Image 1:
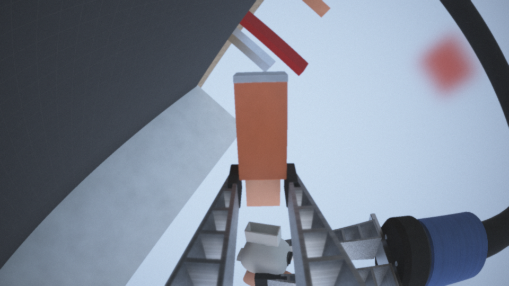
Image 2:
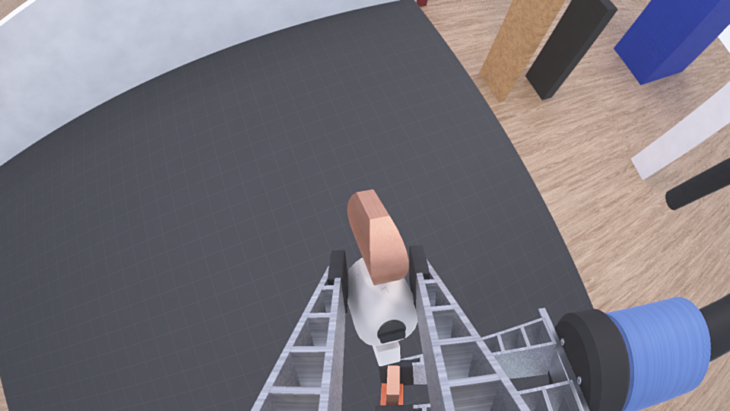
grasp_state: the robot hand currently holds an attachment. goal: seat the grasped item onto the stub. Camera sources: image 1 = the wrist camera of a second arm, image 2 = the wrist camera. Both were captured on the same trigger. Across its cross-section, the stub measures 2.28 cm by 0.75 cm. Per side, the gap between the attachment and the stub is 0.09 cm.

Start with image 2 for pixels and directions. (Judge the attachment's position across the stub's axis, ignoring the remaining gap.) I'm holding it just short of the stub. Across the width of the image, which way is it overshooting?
To the left.
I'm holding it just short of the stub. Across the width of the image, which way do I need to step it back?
To the right.
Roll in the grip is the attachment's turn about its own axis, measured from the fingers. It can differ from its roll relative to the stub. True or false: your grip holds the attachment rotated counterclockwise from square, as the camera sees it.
True
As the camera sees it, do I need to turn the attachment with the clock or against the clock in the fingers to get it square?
with
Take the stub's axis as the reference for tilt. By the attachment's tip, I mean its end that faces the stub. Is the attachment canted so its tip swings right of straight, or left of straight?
Right
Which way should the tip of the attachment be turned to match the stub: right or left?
Left
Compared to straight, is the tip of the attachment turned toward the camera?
No
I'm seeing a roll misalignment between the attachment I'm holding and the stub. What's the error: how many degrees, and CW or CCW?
17.4° CCW
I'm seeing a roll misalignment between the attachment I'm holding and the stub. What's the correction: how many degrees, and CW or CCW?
17.4° CW
